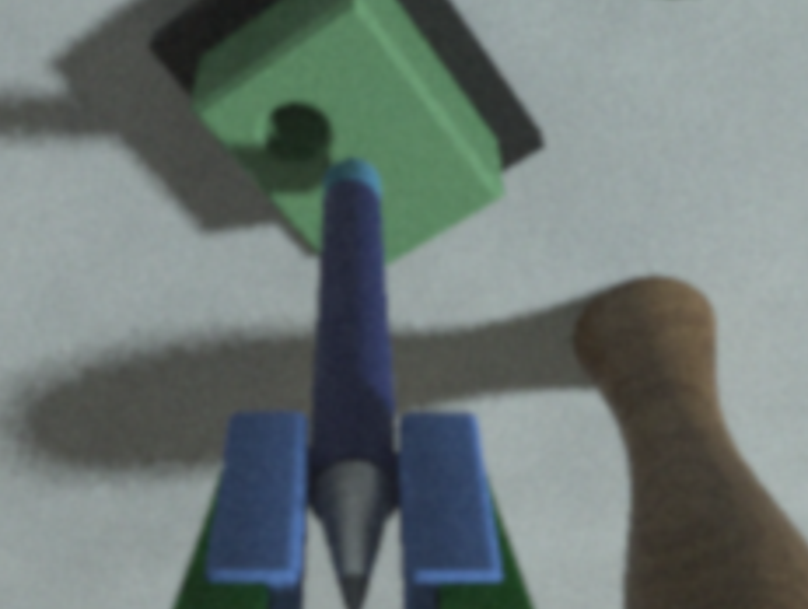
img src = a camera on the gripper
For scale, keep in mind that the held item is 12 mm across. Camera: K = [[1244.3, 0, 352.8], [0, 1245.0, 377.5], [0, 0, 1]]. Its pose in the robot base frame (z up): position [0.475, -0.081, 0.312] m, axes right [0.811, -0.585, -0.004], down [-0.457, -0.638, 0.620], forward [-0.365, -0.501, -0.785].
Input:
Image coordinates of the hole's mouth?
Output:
[294, 135]
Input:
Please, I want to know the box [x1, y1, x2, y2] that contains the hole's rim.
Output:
[261, 104, 327, 164]
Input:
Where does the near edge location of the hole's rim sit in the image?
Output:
[295, 105]
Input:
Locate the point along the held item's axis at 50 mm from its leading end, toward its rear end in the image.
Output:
[352, 276]
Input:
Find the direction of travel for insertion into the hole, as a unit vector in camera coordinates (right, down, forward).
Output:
[0.00, -0.62, 0.78]
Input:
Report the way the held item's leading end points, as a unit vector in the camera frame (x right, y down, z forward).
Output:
[0.00, -0.47, 0.88]
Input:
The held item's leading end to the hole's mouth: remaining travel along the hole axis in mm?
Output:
8.5 mm
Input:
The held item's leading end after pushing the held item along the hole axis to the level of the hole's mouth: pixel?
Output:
[351, 164]
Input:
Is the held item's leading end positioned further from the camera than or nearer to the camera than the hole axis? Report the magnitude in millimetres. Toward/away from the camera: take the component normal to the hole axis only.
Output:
further, 6.2 mm
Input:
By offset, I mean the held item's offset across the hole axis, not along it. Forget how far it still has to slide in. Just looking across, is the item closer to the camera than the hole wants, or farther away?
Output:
farther away
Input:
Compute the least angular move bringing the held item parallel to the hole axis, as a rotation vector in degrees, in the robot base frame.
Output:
[8, -6, 0]
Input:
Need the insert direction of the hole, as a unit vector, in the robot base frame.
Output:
[0.00, 0.00, -1.00]
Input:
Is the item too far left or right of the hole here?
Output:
right
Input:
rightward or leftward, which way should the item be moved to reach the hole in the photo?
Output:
leftward
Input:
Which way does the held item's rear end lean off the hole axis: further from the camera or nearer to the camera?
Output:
nearer
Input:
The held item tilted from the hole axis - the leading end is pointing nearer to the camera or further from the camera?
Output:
further
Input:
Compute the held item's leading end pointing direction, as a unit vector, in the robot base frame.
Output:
[-0.11, -0.14, -0.98]
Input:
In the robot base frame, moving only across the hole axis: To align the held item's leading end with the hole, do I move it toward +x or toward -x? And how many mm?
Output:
-x, 5.9 mm
